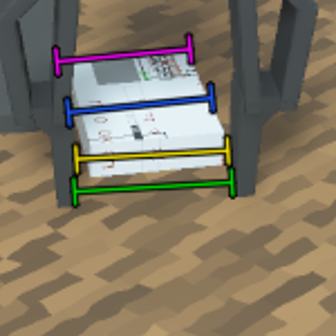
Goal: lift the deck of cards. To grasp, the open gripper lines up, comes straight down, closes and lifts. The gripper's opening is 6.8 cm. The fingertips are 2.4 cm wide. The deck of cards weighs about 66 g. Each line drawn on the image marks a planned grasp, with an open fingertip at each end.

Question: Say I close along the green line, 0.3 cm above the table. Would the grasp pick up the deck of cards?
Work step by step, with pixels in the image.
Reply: Open fingertips: [74, 191] and [232, 182]
Way in: clear.
Between the pads: nothing. They close 0.3 cm to the side of it.
Answer: No
